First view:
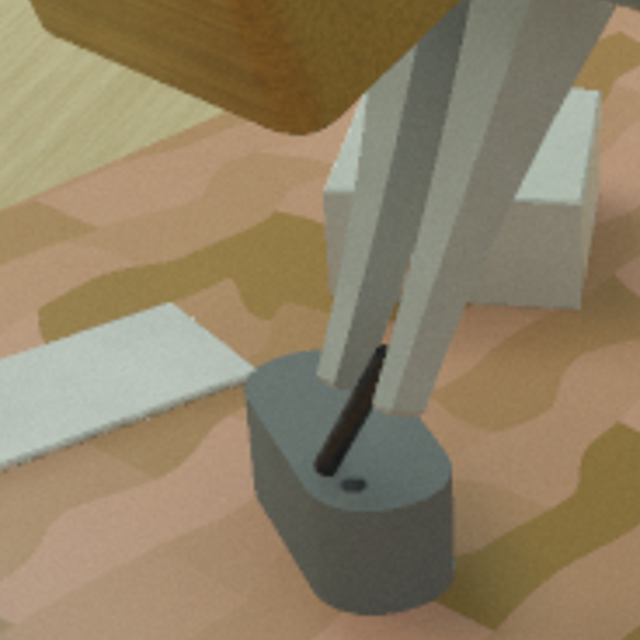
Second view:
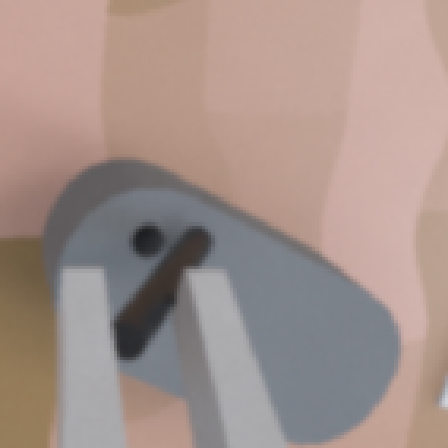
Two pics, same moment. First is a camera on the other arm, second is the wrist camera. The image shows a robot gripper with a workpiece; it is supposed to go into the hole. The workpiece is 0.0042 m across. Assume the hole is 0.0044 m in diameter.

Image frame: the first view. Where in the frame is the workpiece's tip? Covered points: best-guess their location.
(325, 466)
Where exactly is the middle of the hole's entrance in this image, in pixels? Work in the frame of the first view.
(353, 485)
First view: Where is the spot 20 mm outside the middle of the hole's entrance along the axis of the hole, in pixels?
(346, 378)
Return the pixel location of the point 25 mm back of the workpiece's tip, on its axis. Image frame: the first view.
(380, 368)
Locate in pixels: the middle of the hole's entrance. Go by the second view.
(148, 241)
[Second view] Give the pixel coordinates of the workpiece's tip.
(197, 241)
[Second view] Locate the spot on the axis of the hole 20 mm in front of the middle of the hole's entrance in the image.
(186, 297)
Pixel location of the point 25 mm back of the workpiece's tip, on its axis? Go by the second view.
(135, 326)
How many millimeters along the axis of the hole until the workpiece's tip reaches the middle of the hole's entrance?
1 mm
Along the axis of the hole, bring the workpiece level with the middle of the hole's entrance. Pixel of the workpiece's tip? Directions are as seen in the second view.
(195, 238)
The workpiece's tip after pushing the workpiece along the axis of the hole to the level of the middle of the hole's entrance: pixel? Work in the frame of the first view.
(325, 472)
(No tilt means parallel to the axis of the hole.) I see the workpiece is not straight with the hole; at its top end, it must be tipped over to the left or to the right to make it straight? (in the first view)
It must be tipped to the left.
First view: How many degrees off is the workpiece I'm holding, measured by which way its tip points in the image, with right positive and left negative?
-22°
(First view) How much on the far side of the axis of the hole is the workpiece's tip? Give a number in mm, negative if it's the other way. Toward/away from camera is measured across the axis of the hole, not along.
4
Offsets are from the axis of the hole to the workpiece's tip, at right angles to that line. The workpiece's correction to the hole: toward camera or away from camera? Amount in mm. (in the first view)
Toward camera, 4 mm.
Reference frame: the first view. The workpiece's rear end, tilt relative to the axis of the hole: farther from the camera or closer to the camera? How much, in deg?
Closer, 18°
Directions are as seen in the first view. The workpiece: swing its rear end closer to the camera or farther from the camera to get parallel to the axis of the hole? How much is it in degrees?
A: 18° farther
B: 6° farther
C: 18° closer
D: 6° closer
A
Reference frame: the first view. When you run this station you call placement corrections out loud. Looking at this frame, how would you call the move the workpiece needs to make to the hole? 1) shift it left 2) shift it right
2
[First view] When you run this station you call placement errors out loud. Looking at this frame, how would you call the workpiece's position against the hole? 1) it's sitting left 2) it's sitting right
1
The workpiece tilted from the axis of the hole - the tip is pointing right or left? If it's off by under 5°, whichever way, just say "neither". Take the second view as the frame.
Right
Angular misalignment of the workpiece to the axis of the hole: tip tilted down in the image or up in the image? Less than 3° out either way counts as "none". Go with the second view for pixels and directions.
Up
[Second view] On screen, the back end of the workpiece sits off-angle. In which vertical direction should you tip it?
Up
